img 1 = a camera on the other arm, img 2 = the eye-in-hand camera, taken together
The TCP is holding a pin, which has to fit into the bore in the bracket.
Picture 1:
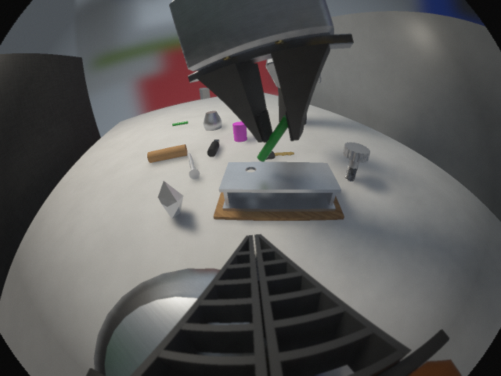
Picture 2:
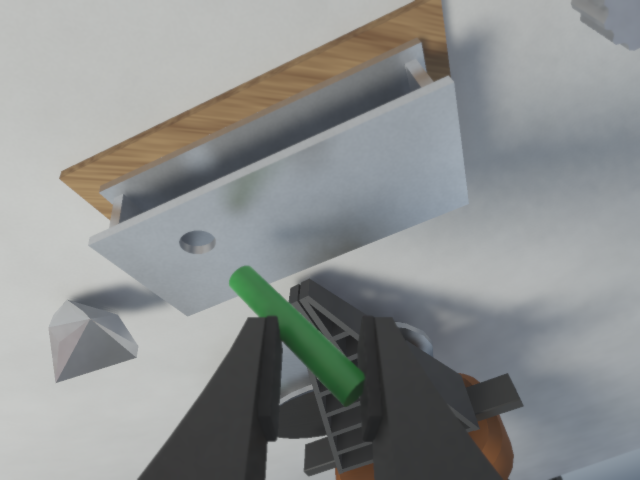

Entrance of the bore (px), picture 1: [250, 169]
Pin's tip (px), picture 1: [260, 158]
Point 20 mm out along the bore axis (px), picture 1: [249, 148]
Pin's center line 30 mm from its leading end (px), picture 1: [280, 129]
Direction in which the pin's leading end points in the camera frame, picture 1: [-0.43, 0.61, 0.66]
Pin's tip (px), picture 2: [241, 277]
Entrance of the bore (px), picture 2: [197, 242]
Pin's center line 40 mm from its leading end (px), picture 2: [356, 392]
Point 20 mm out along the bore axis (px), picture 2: [199, 306]
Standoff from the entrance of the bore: 12.7 mm
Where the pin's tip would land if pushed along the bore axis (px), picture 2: [237, 239]
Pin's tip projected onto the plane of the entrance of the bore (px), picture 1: [261, 172]

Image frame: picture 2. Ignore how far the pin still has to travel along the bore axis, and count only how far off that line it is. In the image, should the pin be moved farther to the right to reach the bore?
No

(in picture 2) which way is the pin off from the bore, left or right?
right

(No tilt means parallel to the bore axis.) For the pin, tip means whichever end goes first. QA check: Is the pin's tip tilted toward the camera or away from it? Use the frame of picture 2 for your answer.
The tip is tilted 9° away from the camera.

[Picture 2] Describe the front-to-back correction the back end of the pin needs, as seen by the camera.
Leaning away from the camera

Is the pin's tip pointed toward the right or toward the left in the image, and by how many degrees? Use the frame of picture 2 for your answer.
Toward the left, 29°

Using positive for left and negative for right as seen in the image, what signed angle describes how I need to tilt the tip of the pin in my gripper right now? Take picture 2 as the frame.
-29°
